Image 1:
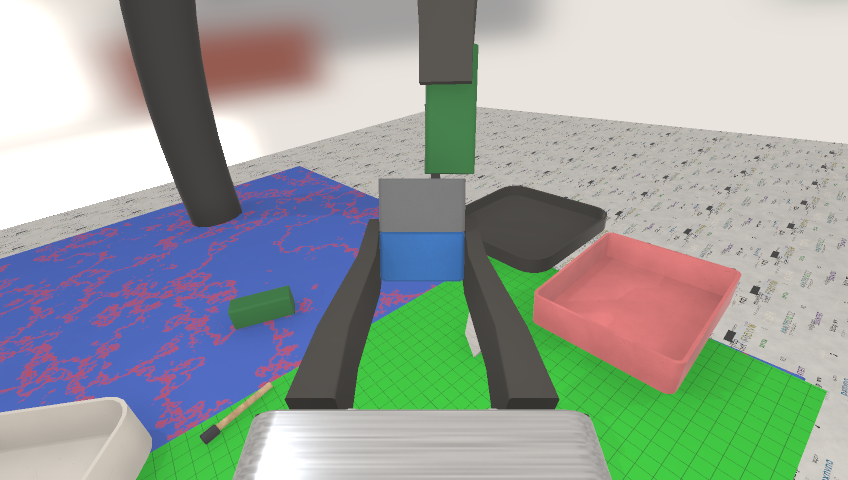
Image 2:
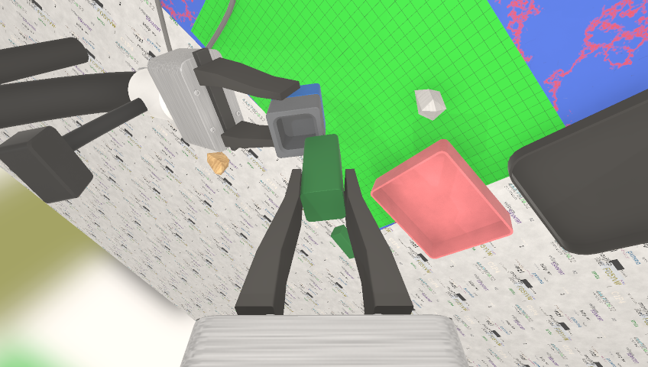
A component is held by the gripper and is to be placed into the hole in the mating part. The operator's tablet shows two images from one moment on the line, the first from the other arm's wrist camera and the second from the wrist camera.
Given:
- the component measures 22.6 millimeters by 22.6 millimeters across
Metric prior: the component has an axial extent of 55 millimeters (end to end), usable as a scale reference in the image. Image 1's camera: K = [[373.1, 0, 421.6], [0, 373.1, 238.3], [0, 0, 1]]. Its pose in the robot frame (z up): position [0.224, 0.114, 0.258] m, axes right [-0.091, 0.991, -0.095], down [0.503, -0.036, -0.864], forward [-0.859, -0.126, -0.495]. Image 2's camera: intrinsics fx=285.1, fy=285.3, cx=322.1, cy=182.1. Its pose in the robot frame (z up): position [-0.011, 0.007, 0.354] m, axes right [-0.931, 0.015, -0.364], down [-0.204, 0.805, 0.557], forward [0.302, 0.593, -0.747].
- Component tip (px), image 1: (448,173)
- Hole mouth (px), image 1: (422,178)
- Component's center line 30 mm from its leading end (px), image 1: (449,108)
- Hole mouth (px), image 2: (297,134)
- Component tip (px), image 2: (323,149)
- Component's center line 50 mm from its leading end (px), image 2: (323,199)
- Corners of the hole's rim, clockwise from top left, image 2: (274,120), (312,115), (317,147), (283,151)
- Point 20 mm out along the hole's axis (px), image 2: (294,151)
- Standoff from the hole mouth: 2.3 mm
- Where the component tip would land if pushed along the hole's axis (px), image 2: (323,147)
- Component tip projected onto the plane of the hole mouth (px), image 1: (448,178)
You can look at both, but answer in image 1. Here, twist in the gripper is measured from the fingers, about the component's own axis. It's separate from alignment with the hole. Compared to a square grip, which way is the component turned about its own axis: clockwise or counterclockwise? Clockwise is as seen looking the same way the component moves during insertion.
Counterclockwise
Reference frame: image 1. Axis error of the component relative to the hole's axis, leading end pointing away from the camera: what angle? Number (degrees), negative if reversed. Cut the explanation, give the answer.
0
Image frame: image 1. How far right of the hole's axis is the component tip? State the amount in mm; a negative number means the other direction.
12.1
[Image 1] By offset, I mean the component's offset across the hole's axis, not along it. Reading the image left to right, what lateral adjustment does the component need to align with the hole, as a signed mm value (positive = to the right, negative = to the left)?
-12.1 mm
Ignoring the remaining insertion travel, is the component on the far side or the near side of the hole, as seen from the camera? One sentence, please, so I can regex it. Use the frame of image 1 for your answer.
It is on the far side.
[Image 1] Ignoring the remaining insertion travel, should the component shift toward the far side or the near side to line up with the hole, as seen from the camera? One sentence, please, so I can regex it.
It should shift toward the near side.
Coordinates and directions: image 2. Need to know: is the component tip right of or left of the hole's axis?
Right
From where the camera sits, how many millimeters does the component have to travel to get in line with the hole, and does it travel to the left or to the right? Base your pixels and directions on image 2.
18.4 mm, to the left
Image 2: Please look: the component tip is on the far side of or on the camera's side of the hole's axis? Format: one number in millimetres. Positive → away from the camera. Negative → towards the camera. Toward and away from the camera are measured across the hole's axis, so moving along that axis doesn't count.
8.9
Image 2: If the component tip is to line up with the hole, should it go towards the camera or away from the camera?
Towards
